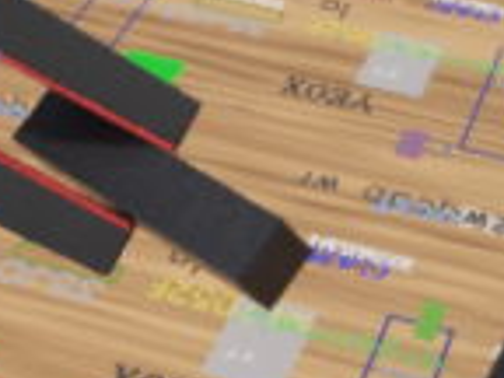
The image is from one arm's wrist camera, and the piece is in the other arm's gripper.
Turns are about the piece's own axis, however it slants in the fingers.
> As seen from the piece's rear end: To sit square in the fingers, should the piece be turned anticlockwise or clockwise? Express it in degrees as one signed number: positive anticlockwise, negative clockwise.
-12
